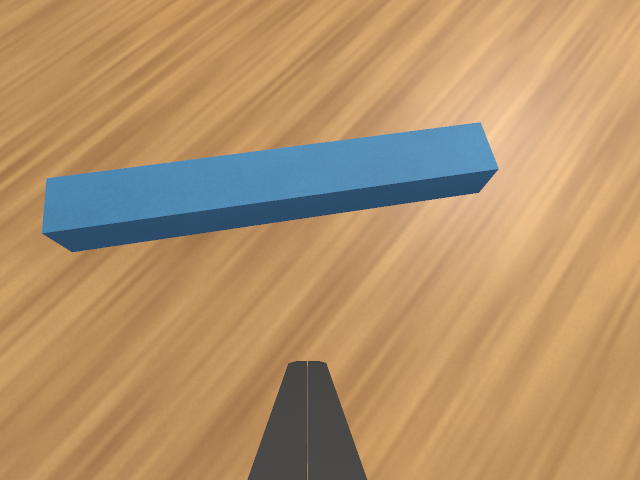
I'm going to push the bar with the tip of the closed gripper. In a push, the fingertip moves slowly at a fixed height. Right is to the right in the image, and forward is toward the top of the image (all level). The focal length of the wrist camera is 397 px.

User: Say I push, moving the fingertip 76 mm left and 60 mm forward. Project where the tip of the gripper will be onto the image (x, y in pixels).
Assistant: (53, 158)

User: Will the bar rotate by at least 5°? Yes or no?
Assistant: Yes
